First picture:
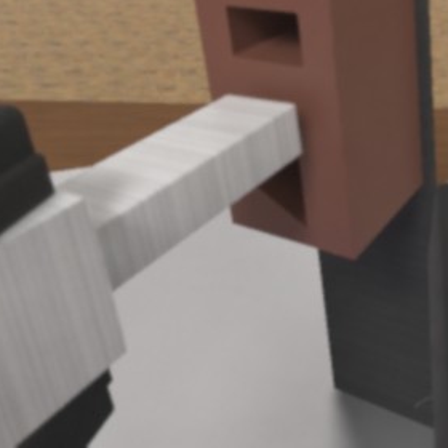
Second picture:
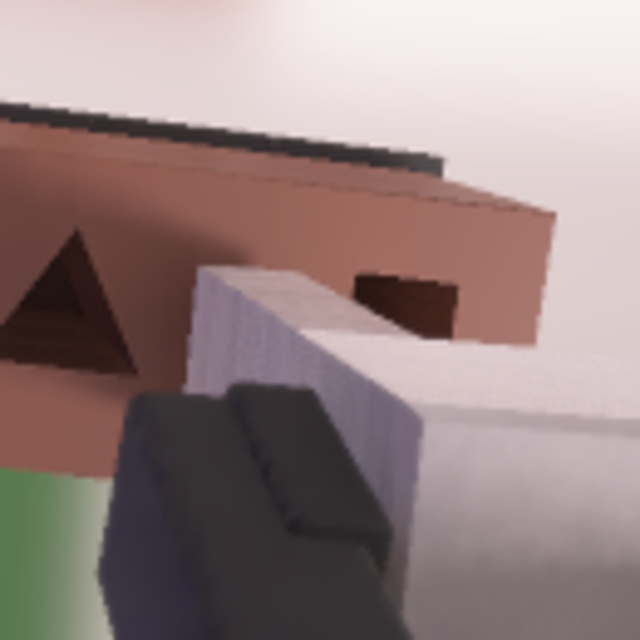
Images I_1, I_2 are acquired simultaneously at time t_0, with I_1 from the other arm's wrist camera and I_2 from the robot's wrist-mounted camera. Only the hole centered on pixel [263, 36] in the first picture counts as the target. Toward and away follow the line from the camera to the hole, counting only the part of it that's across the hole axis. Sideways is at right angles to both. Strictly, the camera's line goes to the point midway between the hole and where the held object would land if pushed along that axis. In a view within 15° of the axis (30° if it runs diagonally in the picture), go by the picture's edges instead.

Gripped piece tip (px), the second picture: (241, 352)
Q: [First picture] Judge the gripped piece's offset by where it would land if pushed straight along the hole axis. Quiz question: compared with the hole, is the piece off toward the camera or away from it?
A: Away from it
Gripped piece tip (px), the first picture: (263, 123)
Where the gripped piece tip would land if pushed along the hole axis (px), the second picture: (230, 343)
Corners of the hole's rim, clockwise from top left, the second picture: (355, 271), (460, 284), (434, 450), (330, 437)
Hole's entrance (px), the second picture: (395, 361)
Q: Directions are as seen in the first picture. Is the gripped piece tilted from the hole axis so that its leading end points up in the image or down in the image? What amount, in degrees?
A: 1° down
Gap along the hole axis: 4.5 mm
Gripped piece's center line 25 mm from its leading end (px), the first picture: (182, 174)
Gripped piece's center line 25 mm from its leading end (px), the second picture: (318, 412)
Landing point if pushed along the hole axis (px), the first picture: (275, 116)
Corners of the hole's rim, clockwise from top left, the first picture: (225, 5), (297, 12), (303, 67), (233, 57)
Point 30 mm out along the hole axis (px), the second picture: (513, 435)
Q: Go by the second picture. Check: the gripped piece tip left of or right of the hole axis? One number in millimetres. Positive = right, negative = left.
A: -19.7
